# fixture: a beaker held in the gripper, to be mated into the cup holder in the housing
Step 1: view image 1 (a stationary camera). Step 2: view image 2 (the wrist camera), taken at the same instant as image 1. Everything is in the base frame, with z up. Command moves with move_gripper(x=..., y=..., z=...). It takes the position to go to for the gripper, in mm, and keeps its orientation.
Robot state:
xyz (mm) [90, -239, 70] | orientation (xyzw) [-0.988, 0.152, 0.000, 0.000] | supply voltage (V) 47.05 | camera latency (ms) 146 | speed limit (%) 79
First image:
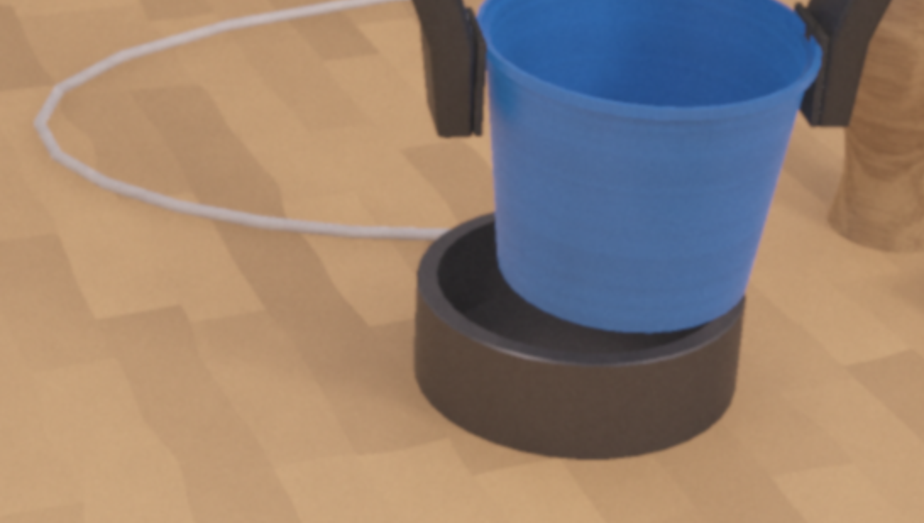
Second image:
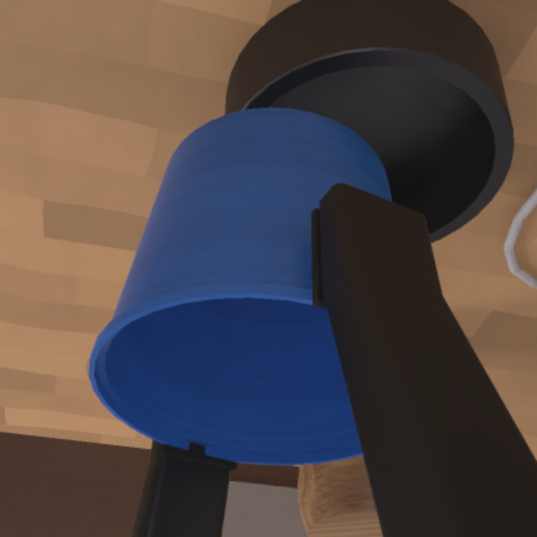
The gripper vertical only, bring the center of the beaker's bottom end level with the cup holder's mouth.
move_gripper(x=90, y=-239, z=54)

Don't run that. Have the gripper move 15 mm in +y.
move_gripper(x=90, y=-224, z=70)
